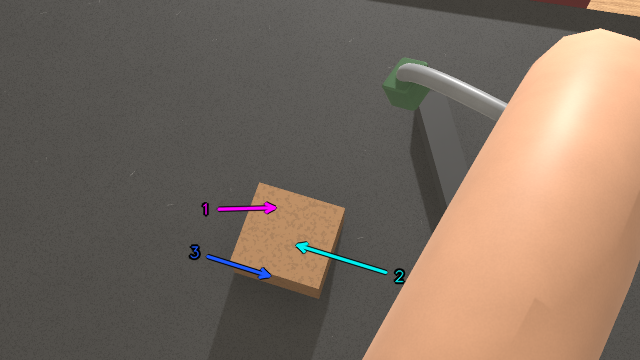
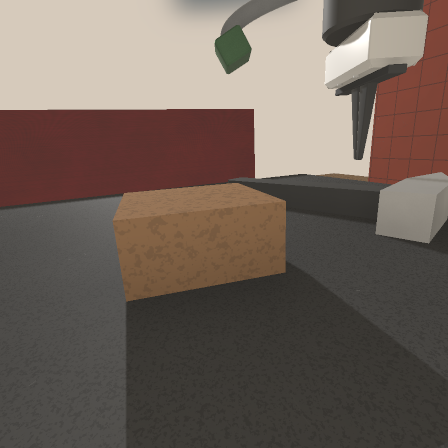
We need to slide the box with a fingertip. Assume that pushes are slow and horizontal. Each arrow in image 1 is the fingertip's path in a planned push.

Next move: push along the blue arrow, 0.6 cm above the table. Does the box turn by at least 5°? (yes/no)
yes
